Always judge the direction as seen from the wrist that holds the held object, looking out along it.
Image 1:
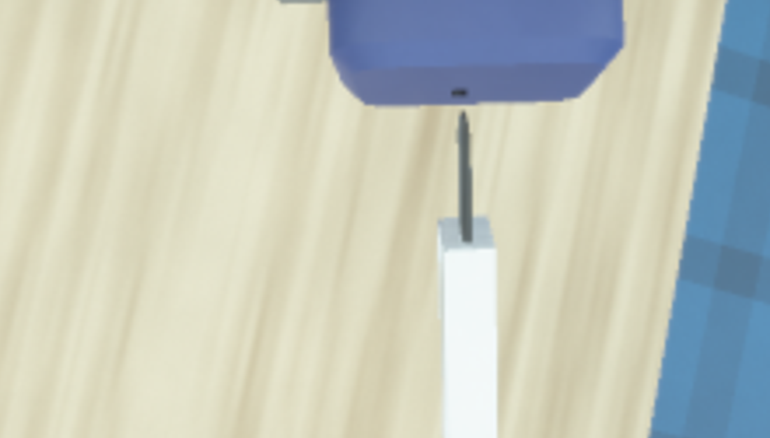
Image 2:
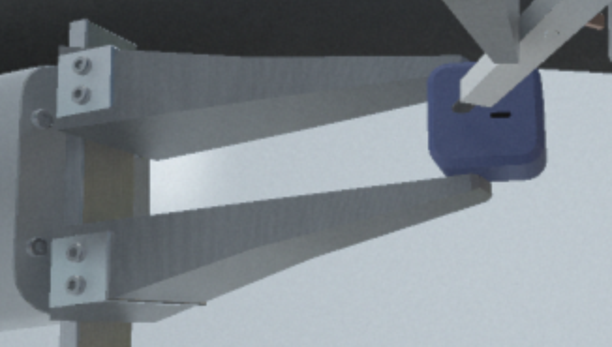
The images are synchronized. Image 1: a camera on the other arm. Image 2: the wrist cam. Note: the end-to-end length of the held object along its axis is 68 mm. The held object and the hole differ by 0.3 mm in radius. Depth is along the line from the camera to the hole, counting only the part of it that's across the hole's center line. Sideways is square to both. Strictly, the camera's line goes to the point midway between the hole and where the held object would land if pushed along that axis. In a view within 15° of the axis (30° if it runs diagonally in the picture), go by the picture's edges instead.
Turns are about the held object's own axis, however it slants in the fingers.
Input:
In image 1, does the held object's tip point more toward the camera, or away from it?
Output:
toward
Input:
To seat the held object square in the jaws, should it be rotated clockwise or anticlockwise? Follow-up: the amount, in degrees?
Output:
1° anticlockwise
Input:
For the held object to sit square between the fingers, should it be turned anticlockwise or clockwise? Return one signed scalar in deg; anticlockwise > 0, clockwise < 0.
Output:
1
